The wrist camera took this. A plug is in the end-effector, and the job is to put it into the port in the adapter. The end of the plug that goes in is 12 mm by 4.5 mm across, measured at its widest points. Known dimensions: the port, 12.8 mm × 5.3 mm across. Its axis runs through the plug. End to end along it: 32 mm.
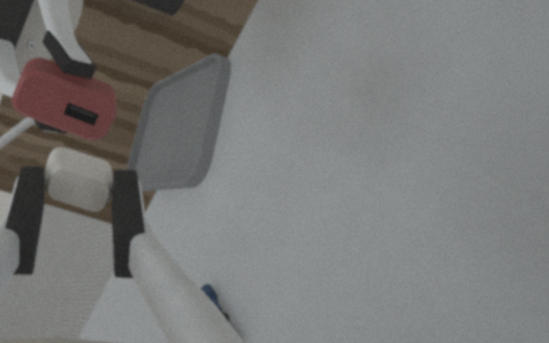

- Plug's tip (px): (78, 158)
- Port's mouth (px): (81, 114)
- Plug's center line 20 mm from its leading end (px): (78, 177)
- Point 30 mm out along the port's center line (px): (77, 152)
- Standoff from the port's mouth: 38.5 mm
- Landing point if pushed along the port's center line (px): (83, 108)

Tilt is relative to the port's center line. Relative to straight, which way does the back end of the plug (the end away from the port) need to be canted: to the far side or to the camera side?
Far side

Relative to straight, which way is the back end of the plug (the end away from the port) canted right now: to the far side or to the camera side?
Camera side

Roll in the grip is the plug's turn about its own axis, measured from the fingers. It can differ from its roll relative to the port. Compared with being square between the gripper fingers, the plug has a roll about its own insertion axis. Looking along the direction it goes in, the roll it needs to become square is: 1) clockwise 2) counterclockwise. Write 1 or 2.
2

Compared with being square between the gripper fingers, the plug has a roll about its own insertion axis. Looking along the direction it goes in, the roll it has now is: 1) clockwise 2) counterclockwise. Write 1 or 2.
1

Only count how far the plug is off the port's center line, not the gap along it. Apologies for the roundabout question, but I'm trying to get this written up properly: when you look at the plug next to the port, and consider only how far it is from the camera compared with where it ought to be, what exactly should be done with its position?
Move it farther from the camera

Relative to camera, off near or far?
Near
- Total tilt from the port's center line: 14 degrees
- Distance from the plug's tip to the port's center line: 2.4 mm
